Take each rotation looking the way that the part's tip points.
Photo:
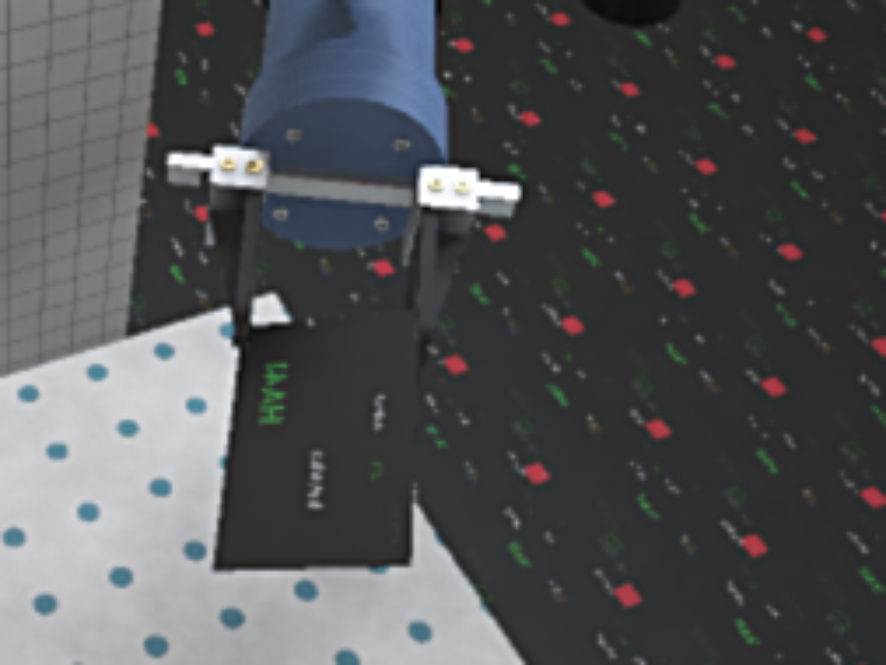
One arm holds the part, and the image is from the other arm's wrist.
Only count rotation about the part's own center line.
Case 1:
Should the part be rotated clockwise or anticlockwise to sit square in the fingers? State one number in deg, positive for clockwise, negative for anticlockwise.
-19
